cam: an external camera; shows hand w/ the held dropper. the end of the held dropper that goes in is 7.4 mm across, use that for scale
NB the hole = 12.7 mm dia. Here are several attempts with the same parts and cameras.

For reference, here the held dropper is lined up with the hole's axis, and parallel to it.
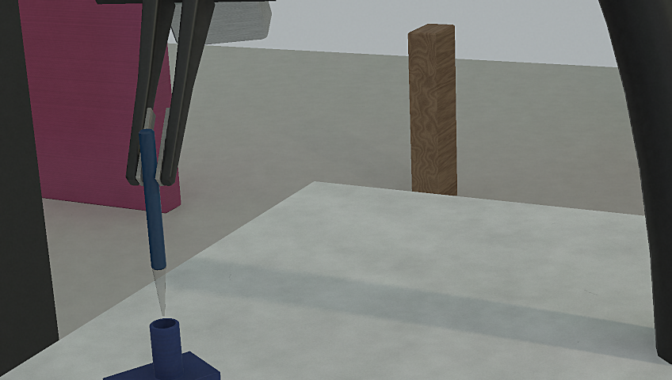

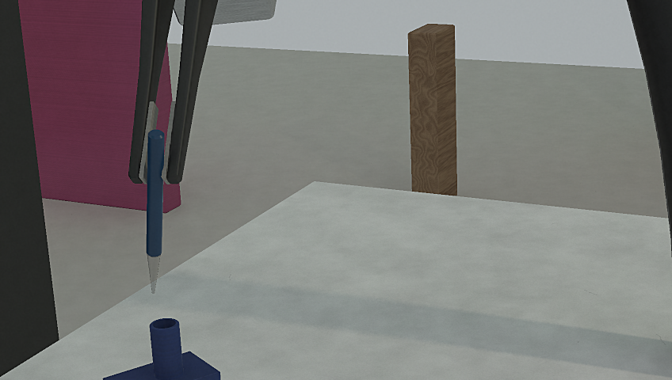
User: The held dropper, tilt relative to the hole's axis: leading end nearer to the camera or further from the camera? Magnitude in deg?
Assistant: 19.9 deg further

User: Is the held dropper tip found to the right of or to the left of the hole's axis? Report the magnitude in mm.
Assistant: 4 mm left

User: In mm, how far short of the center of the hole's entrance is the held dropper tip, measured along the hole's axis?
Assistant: 19 mm

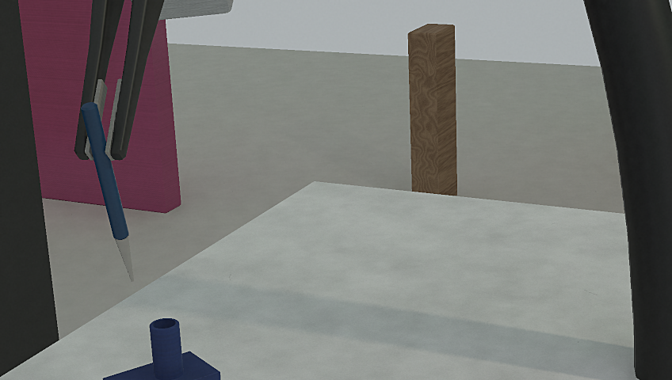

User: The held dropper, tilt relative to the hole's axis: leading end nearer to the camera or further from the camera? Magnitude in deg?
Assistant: 10.6 deg further

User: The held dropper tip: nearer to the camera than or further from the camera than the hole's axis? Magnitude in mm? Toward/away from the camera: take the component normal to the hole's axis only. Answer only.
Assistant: 5 mm nearer

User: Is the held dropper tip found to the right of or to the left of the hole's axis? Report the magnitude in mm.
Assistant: 15 mm left

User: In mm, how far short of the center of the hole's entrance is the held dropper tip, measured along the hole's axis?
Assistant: 29 mm

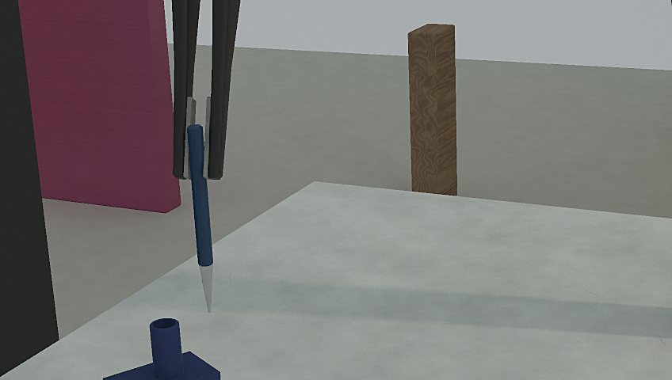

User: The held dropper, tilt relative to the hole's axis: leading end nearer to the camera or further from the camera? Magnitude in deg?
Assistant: 0.0 deg

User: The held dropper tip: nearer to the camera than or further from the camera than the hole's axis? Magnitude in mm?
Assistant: 7 mm nearer

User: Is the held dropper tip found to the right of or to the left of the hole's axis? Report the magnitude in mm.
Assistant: 25 mm right

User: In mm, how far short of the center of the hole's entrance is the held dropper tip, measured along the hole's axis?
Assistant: 7 mm

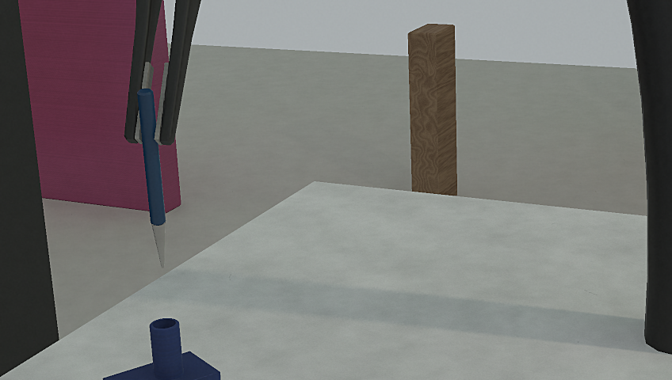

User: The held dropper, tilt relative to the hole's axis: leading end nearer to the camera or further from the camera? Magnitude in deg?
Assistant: 9.9 deg further

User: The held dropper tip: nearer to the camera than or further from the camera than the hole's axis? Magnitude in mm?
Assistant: 10 mm further

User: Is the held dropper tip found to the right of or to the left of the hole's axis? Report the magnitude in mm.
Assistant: 2 mm right

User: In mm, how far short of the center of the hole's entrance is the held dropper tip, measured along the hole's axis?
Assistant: 29 mm

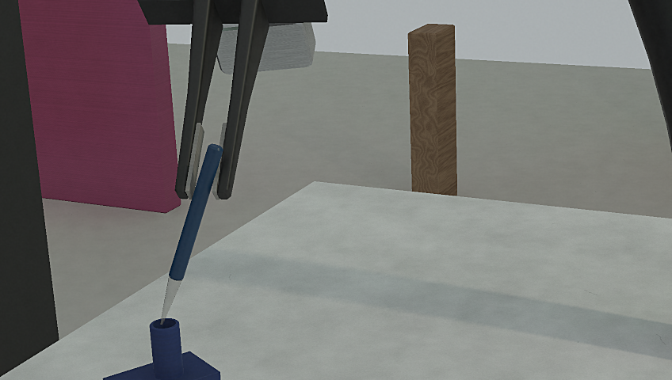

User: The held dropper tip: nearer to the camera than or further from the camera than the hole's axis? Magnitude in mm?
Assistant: 4 mm nearer

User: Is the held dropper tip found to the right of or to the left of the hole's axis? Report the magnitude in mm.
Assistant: 2 mm left

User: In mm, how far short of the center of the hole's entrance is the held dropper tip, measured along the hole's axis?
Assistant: 2 mm
